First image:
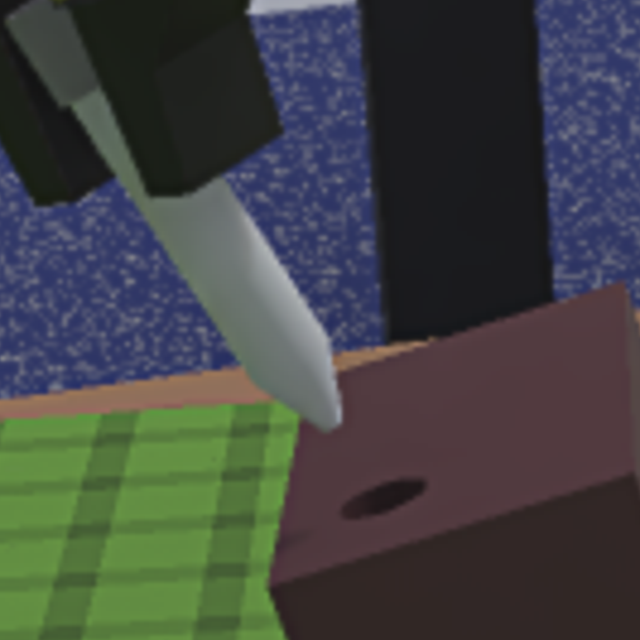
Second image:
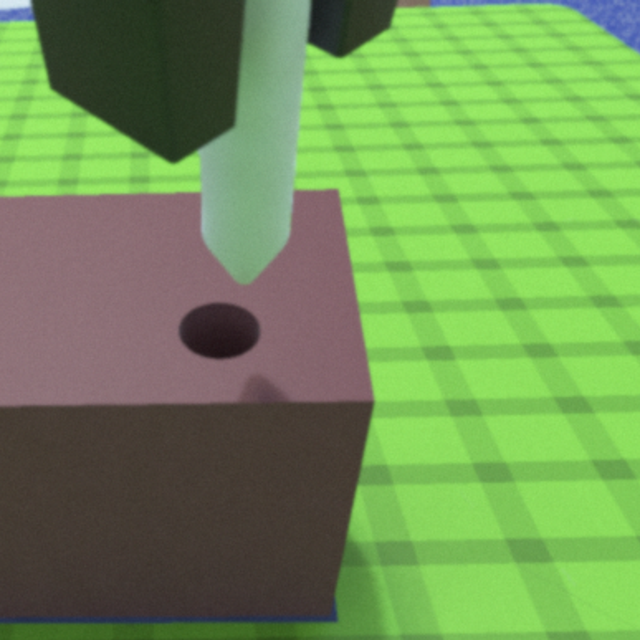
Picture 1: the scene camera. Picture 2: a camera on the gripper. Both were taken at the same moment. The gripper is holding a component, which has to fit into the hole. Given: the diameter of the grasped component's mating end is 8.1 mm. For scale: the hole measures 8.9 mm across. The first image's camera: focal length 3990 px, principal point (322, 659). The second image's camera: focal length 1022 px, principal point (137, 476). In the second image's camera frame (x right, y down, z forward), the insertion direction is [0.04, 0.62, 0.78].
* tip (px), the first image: (333, 426)
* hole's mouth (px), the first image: (383, 498)
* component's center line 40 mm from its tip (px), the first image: (97, 64)
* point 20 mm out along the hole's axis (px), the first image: (312, 304)
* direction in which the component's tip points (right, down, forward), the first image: [0.54, 0.81, 0.25]
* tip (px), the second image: (244, 276)
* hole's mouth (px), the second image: (219, 330)
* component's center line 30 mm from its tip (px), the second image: (251, 29)
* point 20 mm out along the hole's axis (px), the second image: (224, 170)
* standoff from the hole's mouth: 8.9 mm
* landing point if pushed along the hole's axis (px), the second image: (240, 341)
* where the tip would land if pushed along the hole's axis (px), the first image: (364, 511)
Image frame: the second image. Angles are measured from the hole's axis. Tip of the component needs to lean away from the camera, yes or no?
No
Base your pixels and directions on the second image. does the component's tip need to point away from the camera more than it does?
no
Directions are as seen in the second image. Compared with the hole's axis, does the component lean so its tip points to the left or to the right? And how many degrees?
right, 1°
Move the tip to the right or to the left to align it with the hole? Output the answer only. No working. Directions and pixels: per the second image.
left
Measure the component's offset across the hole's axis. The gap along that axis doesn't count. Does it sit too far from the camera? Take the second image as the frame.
No.
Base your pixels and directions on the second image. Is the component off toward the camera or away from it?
toward
